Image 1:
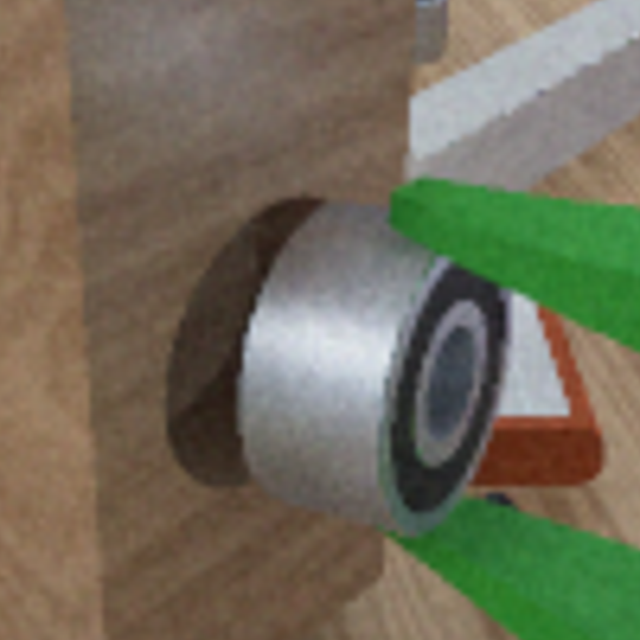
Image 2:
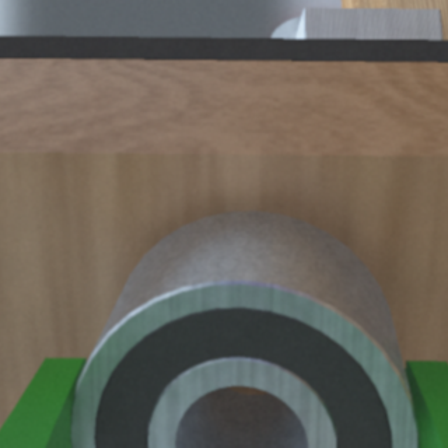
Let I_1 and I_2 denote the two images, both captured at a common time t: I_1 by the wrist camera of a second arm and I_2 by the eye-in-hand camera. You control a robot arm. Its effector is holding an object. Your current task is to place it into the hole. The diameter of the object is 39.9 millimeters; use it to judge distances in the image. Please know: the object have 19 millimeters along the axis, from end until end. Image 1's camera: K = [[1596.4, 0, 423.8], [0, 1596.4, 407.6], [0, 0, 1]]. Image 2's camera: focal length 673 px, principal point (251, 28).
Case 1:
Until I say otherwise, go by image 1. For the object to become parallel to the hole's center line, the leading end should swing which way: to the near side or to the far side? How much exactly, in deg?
5° to the far side
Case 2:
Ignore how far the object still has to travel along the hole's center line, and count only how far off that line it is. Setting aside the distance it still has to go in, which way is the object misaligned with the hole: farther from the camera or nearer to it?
Farther
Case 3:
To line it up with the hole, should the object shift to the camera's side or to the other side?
the camera's side
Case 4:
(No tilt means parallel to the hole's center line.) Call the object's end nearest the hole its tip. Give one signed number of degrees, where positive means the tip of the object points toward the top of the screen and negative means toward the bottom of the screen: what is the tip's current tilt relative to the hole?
-8
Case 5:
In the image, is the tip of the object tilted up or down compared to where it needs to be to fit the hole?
down
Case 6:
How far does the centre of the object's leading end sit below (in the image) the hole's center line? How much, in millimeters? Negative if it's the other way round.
-2
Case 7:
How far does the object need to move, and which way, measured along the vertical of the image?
2 mm toward the bottom
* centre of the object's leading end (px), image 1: (320, 352)
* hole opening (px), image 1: (270, 345)
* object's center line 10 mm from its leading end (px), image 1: (388, 368)
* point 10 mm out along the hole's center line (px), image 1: (330, 371)
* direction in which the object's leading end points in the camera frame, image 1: [-0.90, -0.22, 0.37]
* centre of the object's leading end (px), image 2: (252, 345)
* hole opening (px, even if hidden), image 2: (251, 333)
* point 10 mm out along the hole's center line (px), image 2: (251, 386)
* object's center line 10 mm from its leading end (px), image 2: (247, 393)
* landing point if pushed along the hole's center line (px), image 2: (252, 316)
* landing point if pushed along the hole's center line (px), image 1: (284, 337)
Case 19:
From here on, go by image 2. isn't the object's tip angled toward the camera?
no
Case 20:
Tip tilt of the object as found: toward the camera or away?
As found, the tip is tilted 9° away from the camera.
